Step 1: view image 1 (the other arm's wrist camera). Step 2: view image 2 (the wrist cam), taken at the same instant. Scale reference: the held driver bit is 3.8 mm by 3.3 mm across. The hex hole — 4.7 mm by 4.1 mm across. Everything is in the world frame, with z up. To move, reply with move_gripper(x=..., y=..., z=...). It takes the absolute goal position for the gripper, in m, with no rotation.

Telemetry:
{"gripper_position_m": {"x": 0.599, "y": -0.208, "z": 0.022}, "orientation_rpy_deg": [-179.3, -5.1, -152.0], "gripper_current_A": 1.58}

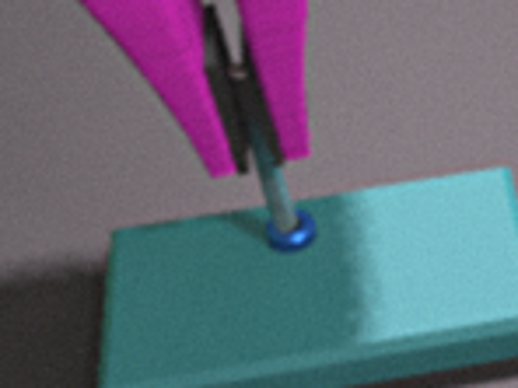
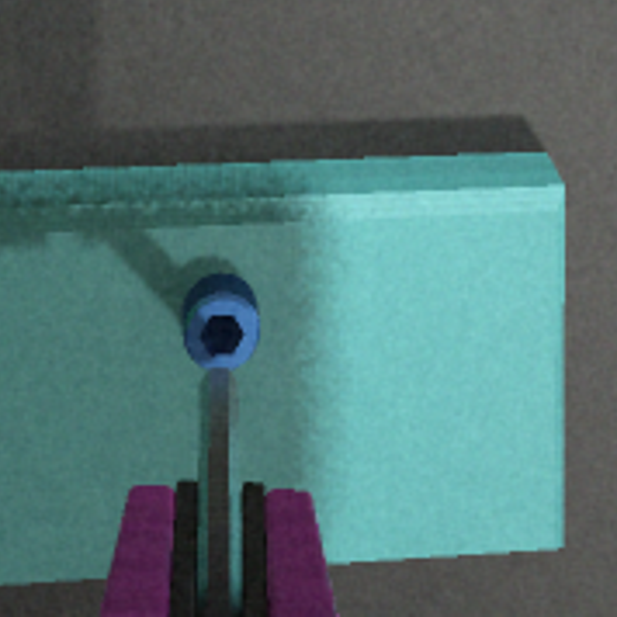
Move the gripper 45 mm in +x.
move_gripper(x=0.644, y=-0.208, z=0.022)
